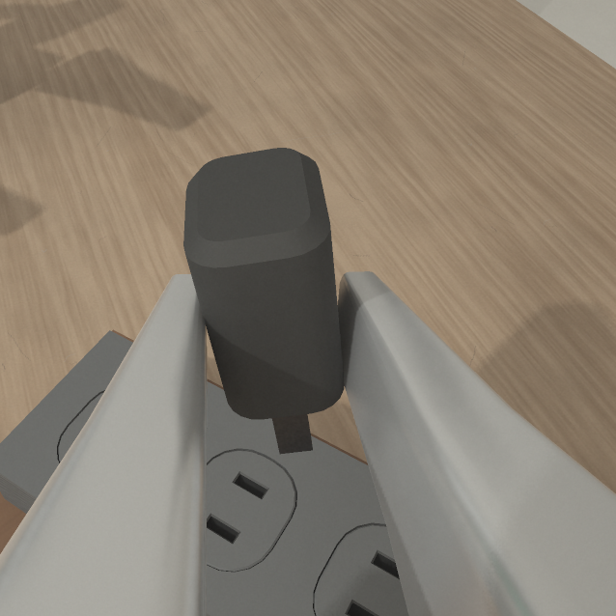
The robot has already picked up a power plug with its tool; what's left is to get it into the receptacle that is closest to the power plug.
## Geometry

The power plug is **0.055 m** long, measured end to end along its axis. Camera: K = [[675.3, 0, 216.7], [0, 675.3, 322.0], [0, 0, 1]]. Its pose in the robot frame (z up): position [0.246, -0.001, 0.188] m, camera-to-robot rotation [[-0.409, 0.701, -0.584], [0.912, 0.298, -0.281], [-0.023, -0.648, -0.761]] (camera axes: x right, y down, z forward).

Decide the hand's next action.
Swing the power plug's rear end 10° right and 4° towards the camera, pivoting on its tip. Roll it 34° clockwise, as seen from its rear end. Move the power plug 11.0 mm left and 2.6 mm towards the camera. Then slide it straight in.

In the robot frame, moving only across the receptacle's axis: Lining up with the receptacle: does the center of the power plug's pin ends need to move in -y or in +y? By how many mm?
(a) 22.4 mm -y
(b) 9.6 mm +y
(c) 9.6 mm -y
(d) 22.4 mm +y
c

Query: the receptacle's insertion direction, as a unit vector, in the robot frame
[0.00, 0.00, -1.00]

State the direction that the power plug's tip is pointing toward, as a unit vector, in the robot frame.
[0.01, 0.19, -0.98]

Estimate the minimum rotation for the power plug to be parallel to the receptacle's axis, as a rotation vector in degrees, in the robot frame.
[-11, 1, 0]

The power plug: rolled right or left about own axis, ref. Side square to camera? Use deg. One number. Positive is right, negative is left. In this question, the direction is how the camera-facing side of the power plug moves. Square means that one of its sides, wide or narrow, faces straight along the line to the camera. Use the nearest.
-3
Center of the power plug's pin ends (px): (293, 423)
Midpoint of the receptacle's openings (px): (236, 506)
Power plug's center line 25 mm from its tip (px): (277, 335)
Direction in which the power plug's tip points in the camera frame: [0.19, 0.70, 0.69]
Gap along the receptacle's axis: 33.6 mm
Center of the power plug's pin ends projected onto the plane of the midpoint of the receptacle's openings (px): (284, 499)
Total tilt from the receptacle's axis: 11°
